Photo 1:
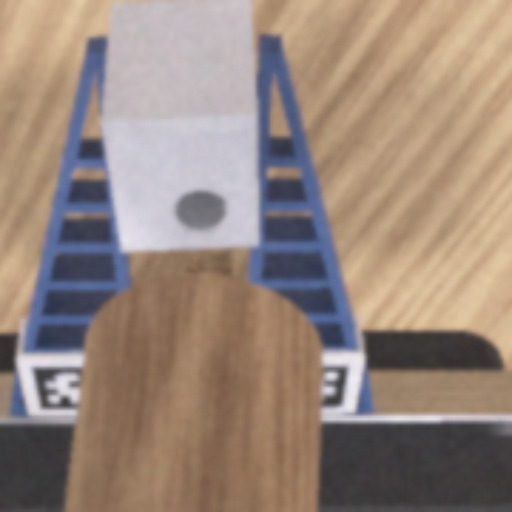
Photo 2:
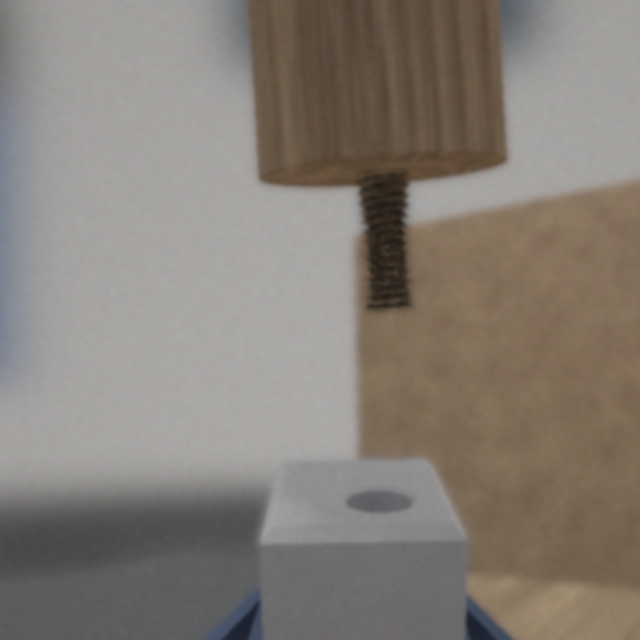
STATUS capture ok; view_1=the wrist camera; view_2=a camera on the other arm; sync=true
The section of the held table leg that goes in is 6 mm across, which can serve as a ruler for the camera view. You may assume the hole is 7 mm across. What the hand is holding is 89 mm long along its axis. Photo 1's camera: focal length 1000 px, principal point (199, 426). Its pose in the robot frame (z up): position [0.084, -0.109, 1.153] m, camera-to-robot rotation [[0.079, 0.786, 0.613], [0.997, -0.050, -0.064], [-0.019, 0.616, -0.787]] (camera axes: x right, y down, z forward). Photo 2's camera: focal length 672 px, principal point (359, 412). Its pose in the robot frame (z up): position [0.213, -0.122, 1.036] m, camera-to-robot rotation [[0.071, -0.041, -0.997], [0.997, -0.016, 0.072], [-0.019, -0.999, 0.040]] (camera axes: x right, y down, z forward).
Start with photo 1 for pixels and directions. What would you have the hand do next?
Tilt the held table leg's back end 4.0° right, pivoting on its leading end. Move the held table leg 1 mm left and 8 mm away from the camera. Then guide it straight in.
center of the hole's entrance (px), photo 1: (200, 212)
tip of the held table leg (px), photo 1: (211, 266)
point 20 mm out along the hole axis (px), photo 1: (201, 325)
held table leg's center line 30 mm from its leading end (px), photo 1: (193, 481)
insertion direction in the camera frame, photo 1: [0.00, -0.81, 0.59]
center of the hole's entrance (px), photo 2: (379, 498)
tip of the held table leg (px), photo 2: (390, 310)
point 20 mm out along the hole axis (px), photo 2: (381, 301)
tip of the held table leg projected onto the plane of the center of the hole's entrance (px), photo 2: (388, 471)
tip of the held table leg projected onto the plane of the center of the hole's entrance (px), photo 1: (210, 163)
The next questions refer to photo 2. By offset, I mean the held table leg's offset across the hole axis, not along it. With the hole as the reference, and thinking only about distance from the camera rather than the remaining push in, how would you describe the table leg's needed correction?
Closer to the camera
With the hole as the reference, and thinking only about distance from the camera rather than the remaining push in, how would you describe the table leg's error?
Further from the camera than the target
